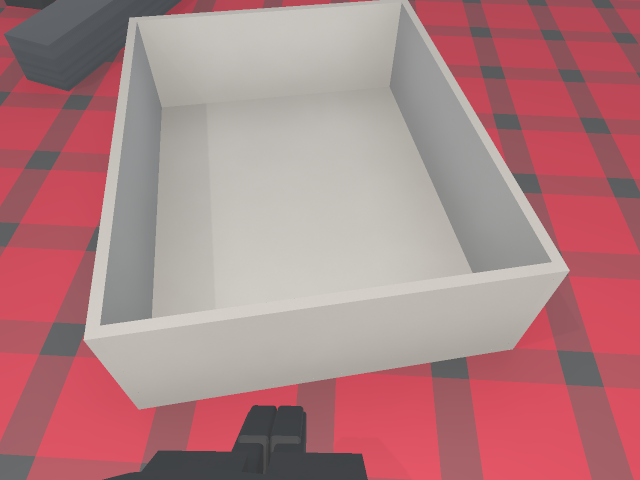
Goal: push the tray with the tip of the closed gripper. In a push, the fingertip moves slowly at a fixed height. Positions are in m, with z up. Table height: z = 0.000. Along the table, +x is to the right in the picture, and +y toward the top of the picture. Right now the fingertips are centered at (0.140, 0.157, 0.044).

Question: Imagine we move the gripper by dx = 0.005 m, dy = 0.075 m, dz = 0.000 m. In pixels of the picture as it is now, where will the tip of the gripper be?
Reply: (301, 233)

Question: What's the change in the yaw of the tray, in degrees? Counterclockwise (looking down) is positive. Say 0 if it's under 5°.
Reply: 0
